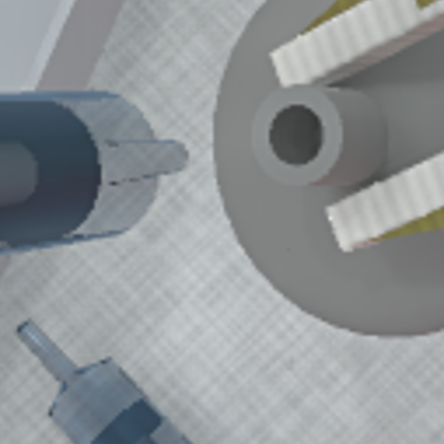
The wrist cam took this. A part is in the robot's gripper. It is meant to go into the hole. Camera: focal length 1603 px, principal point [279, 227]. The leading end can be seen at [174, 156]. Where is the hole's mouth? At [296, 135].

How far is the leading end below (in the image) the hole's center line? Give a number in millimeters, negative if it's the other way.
3.3
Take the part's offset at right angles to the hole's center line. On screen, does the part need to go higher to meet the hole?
Yes
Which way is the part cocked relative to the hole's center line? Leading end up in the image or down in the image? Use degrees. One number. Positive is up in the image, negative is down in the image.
3
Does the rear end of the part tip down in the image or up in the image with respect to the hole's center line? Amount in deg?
down, 3 deg
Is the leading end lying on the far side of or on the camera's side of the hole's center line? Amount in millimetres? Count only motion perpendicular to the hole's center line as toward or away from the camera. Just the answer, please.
far side, 8.9 mm
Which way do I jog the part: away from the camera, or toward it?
toward
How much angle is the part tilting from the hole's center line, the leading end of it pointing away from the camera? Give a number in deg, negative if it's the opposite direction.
0
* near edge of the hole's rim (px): [323, 135]
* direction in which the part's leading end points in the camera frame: [0.46, -0.09, 0.88]
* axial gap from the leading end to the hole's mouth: 18.2 mm
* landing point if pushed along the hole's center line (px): [240, 157]
